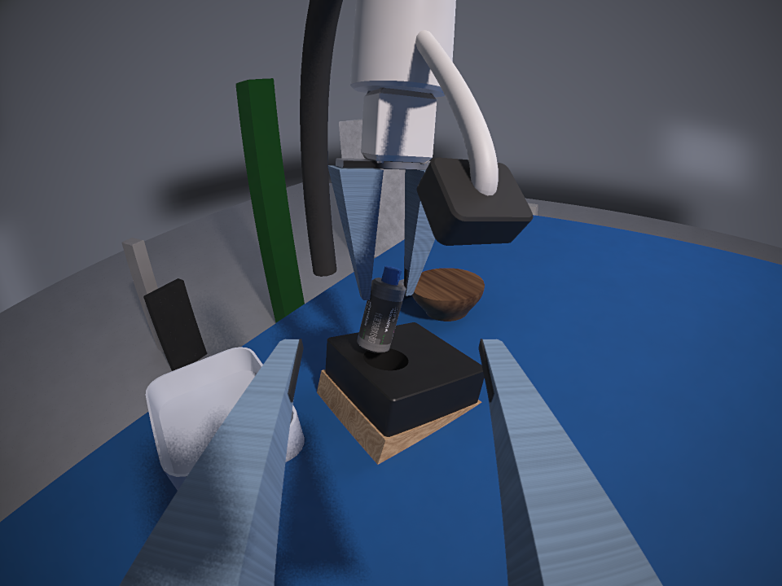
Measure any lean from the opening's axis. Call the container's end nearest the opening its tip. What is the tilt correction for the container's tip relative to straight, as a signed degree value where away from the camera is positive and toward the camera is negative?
+6°

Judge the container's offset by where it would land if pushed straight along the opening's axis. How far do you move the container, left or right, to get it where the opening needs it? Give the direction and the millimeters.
12.6 mm right

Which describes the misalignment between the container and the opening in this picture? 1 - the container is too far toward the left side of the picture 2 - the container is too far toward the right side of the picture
1

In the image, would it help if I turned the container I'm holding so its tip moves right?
Yes

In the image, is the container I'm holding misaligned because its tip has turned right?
No

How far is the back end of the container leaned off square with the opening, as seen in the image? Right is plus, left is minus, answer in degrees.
7°

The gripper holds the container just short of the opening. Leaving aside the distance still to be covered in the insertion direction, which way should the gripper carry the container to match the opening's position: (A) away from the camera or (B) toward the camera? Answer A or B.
B
